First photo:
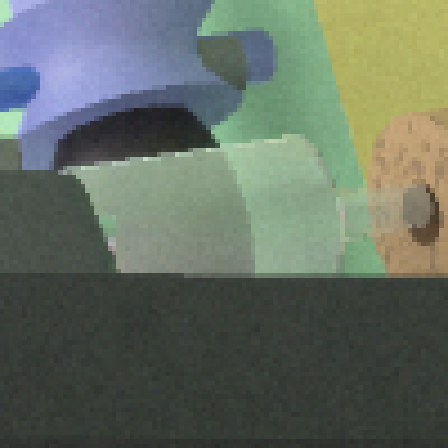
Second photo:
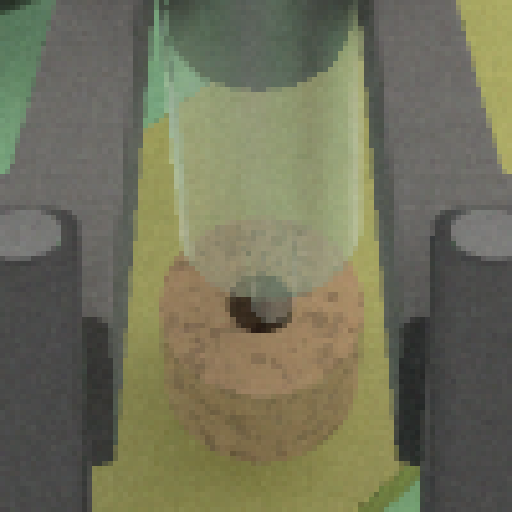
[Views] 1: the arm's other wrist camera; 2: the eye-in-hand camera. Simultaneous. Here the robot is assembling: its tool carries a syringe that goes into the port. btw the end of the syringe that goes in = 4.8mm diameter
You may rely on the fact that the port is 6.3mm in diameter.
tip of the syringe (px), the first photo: (421, 204)
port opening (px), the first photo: (421, 213)
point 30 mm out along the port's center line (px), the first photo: (132, 263)
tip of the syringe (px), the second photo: (273, 304)
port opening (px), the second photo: (261, 303)
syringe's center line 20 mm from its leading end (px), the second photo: (267, 167)
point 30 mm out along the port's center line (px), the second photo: (262, 114)
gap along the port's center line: 0.3 mm
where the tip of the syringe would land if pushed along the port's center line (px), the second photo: (273, 306)
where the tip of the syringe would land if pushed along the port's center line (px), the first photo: (424, 203)
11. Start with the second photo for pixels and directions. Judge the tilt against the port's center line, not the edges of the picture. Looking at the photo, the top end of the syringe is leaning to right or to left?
left
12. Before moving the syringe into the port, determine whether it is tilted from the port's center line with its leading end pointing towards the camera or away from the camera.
towards
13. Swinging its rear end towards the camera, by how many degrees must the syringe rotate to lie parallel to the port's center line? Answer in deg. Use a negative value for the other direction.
+5
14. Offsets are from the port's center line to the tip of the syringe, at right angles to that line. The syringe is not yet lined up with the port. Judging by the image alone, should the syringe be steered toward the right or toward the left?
Toward the left
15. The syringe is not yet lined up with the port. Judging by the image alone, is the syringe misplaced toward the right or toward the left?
Toward the right
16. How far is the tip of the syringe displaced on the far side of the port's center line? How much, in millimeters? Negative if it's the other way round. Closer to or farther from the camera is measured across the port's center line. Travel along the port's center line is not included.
-0.2
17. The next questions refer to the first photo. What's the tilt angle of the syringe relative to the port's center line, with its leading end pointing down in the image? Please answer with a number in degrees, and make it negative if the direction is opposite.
+1
